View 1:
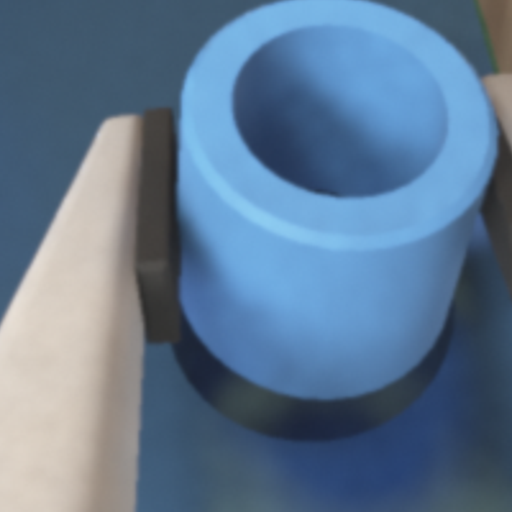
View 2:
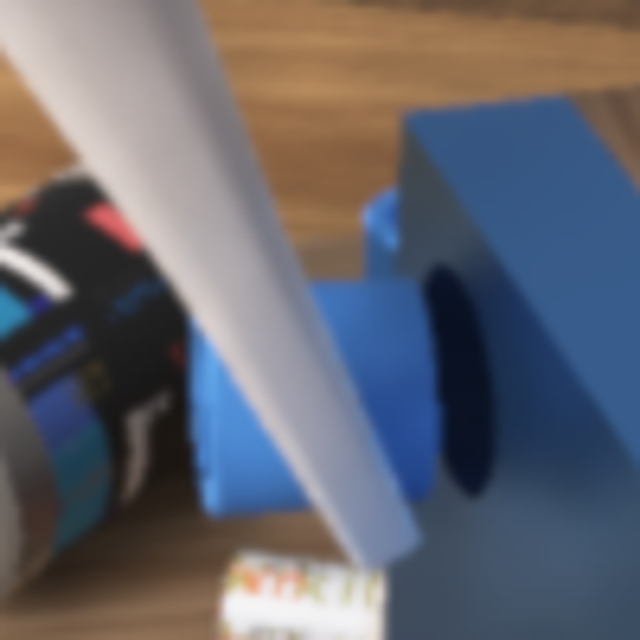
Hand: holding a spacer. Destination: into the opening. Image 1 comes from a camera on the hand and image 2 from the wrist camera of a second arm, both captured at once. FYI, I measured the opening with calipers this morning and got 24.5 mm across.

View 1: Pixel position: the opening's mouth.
(307, 300)
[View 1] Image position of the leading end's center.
(312, 267)
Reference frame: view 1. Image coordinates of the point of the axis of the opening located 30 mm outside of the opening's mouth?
(284, 77)
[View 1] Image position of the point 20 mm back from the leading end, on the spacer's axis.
(337, 120)
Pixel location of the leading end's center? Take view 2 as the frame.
(416, 388)
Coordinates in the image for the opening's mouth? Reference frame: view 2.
(455, 381)
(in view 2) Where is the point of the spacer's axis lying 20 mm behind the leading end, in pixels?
(218, 402)
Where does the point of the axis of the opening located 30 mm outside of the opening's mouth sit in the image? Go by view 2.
(164, 426)
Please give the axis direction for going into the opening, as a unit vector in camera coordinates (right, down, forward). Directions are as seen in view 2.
[0.92, -0.14, 0.37]
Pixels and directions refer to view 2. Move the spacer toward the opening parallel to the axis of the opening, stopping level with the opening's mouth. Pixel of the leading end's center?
(453, 383)
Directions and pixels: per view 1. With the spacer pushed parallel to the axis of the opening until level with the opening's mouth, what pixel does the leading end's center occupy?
(314, 292)
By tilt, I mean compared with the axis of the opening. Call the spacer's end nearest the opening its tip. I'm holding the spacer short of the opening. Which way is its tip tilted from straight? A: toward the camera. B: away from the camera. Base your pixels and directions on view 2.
A
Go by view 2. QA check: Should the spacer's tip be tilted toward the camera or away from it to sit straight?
The tip should be tilted 7° away from the camera.
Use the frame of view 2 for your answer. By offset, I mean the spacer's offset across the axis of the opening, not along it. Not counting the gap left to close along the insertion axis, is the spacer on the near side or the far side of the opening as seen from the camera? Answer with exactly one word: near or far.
far
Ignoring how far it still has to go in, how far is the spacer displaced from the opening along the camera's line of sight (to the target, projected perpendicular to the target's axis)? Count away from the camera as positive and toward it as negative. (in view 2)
+1 mm
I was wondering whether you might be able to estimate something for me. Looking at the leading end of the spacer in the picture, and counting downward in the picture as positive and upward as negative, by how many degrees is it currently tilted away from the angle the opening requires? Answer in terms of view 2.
+5°
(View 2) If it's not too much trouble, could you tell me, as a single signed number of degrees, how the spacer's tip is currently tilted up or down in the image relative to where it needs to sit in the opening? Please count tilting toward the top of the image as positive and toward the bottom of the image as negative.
-5°
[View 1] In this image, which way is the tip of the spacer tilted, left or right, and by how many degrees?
Left, 8 degrees
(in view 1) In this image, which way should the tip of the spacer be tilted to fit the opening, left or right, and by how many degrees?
Right, 8 degrees
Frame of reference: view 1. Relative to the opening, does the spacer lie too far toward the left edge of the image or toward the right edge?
It lies too far toward the right edge.
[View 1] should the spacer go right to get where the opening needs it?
no
